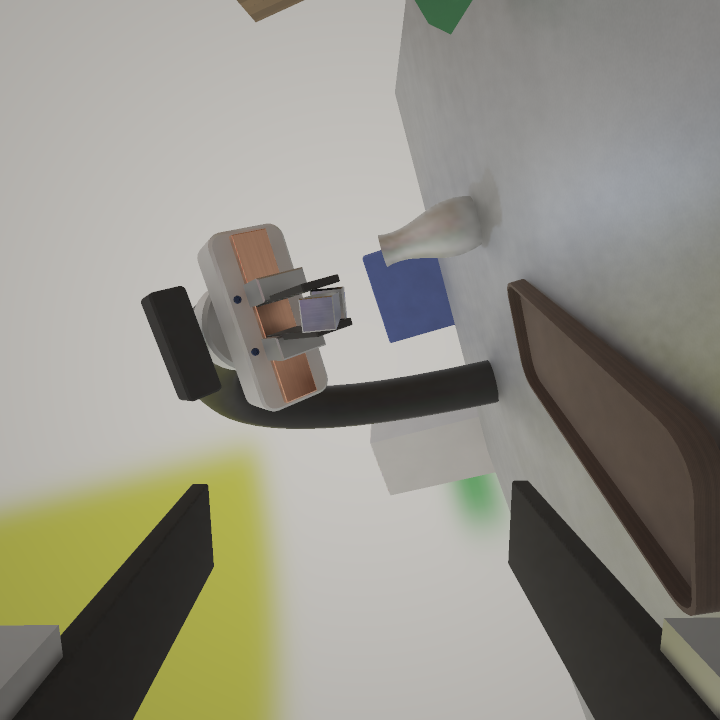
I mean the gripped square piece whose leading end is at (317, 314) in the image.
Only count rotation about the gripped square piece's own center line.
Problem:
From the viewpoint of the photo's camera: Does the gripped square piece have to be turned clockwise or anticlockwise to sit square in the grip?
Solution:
anticlockwise

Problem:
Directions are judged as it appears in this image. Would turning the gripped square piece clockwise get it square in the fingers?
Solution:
no

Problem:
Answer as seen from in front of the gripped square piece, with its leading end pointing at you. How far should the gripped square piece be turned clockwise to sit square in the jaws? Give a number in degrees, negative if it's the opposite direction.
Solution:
-11

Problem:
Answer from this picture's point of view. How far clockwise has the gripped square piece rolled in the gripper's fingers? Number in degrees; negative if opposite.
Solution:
11
